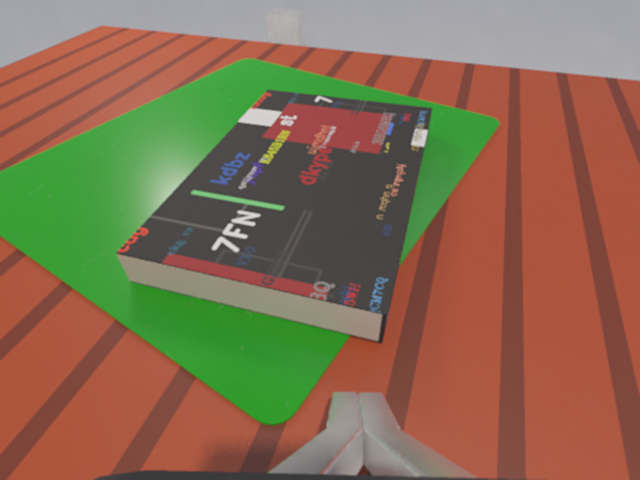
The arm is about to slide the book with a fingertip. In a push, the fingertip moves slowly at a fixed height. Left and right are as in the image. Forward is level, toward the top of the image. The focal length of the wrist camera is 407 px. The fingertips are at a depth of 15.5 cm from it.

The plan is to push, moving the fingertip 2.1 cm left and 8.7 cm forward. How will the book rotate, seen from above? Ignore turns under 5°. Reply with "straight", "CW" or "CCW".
straight
